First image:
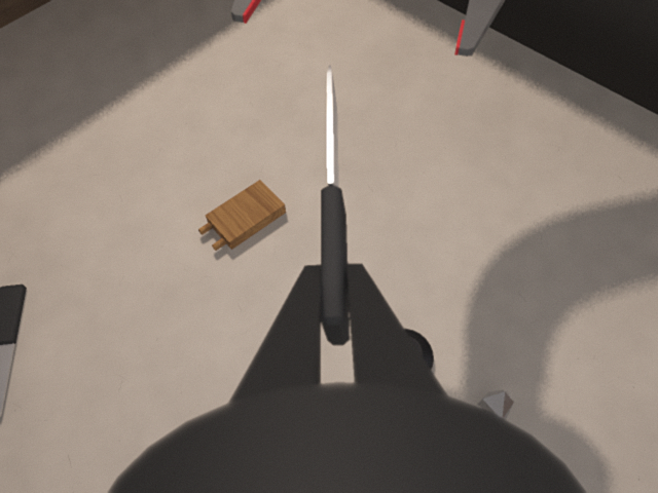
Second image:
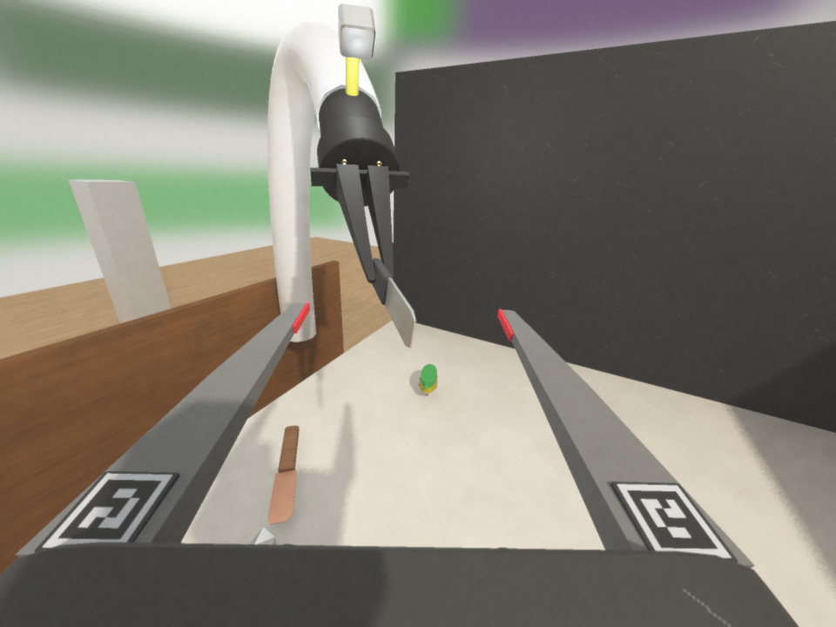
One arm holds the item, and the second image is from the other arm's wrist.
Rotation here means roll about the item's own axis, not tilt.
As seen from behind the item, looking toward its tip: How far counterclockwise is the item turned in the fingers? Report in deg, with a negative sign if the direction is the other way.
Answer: 6
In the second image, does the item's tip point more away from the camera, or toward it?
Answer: Toward
